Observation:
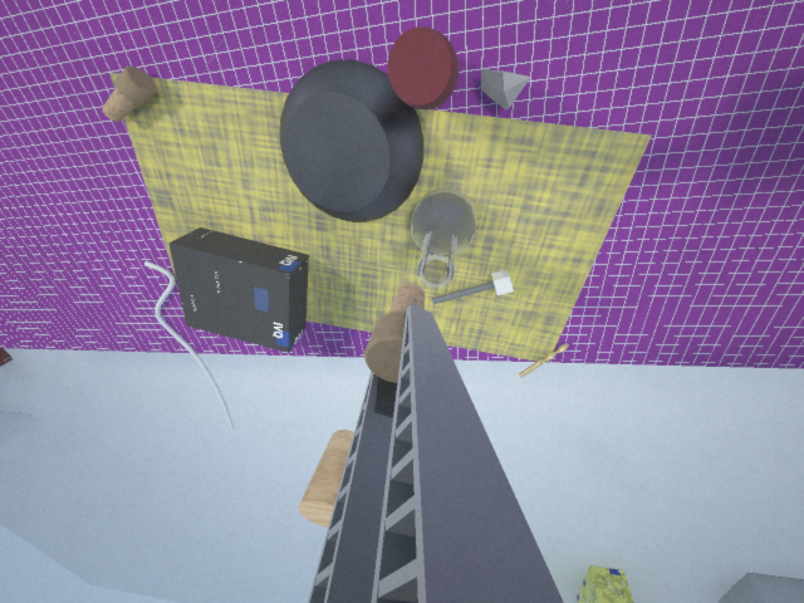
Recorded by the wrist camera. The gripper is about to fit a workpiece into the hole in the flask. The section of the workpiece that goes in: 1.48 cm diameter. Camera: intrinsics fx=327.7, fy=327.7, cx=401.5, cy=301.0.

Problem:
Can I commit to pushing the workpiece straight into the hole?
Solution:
No. Move the workpiece 9.5 mm right and 9.6 mm away from the camera. Then slide it straight in.
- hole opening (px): (435, 271)
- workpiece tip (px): (411, 295)
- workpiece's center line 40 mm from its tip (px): (395, 355)
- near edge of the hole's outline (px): (438, 259)
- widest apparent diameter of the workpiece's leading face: 28 px
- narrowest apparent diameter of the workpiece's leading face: 24 px
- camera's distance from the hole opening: 19.1 cm
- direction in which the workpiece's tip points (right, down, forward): [0.16, -0.53, 0.84]
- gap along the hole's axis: 46.3 mm
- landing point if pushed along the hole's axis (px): (422, 253)
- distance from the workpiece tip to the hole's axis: 13.5 mm
